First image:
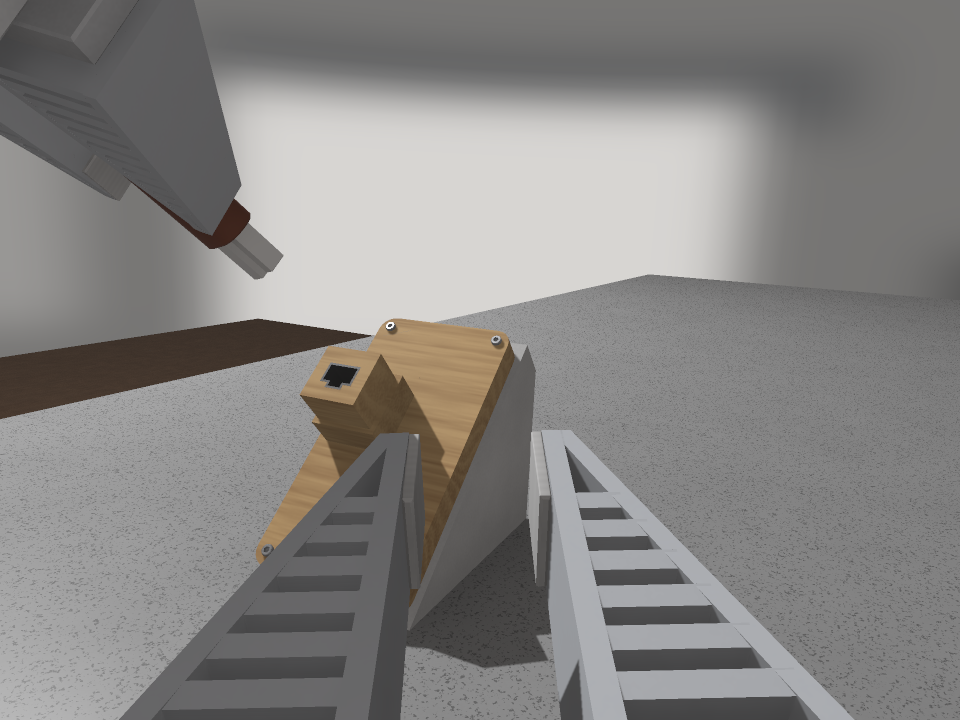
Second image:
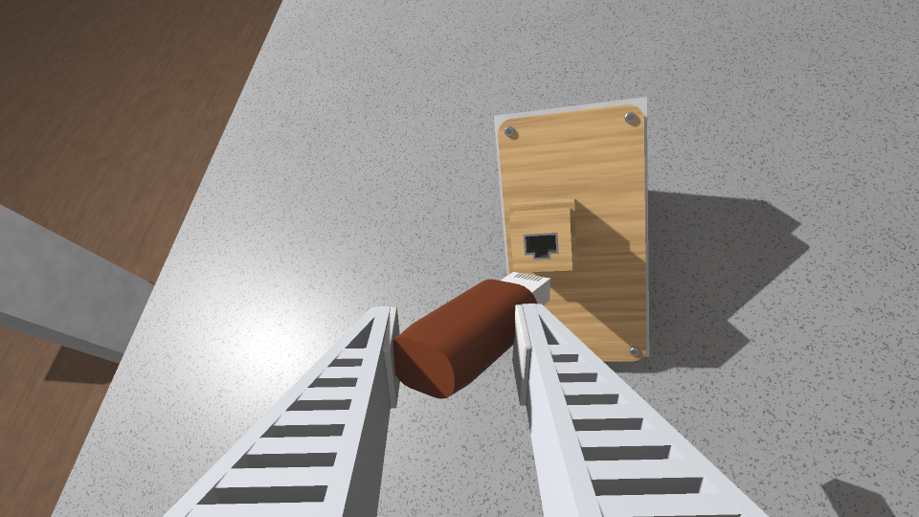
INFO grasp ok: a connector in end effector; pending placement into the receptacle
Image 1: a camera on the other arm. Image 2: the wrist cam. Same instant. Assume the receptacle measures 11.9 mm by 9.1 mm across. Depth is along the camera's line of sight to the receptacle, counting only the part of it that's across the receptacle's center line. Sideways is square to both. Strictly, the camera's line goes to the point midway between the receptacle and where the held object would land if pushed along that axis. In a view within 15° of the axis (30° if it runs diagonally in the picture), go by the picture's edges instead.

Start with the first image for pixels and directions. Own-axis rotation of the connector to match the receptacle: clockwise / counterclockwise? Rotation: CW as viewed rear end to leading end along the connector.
counterclockwise
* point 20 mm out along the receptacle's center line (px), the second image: (537, 256)
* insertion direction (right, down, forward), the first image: [0.26, 0.61, 0.75]
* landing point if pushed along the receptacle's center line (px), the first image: (342, 373)
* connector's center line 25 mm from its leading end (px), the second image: (487, 318)
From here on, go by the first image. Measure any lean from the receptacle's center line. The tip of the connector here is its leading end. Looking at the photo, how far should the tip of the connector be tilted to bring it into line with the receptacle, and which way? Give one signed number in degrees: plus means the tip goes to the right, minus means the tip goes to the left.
-14°
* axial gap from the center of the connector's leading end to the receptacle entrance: 56.0 mm
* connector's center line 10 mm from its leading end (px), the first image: (244, 243)
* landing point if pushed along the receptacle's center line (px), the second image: (543, 243)
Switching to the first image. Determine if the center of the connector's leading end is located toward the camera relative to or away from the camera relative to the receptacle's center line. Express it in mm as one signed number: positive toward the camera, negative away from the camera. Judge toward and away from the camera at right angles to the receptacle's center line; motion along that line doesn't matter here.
0.6
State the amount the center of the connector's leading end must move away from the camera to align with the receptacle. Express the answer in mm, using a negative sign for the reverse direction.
0.6
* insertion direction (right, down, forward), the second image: [0.23, -0.25, 0.94]
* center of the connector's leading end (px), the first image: (268, 265)
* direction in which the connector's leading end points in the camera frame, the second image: [0.56, -0.28, 0.78]
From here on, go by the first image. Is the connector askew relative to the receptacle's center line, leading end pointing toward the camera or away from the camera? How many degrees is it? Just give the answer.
17° toward
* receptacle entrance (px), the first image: (340, 374)
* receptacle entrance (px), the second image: (540, 243)
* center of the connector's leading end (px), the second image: (531, 285)
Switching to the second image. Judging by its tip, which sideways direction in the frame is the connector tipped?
Right
